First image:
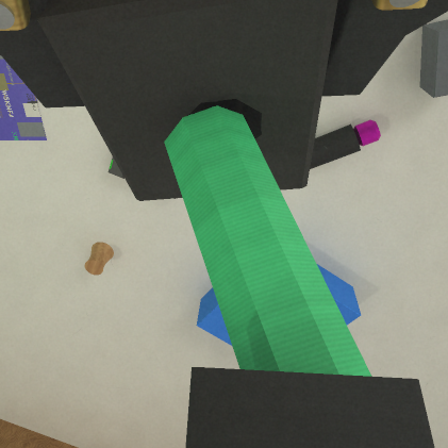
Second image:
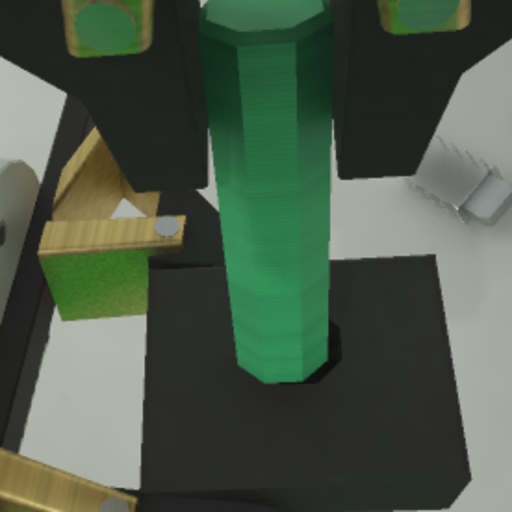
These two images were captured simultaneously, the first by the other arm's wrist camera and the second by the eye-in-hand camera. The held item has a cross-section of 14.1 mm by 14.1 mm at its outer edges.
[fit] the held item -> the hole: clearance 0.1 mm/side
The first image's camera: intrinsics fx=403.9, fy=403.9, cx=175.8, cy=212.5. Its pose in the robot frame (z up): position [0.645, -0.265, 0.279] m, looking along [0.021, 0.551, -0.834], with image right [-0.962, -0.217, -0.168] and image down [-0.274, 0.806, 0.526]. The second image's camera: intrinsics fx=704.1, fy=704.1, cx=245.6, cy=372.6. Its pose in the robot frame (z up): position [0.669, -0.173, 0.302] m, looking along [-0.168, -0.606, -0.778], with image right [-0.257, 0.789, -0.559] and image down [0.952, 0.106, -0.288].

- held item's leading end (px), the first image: (203, 135)
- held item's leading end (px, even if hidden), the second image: (282, 353)
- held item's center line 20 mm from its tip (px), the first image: (242, 230)
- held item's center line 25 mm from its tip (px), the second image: (275, 226)
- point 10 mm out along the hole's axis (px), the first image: (223, 173)

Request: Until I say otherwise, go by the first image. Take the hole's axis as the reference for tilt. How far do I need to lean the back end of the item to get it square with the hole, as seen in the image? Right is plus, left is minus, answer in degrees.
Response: -17°
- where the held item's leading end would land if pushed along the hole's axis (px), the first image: (203, 120)
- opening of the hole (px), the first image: (222, 128)
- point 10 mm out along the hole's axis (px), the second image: (298, 315)

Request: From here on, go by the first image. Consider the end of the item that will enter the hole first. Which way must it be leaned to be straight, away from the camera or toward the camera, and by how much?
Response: Toward the camera, 2°
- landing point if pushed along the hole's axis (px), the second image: (282, 362)

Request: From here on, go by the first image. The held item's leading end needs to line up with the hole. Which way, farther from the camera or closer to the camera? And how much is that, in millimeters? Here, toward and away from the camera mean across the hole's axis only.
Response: 2.4 mm farther
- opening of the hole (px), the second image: (298, 345)

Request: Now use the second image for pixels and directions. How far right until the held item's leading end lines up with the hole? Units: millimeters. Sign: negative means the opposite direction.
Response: 2.6

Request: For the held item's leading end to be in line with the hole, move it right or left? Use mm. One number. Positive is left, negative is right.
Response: -2.6
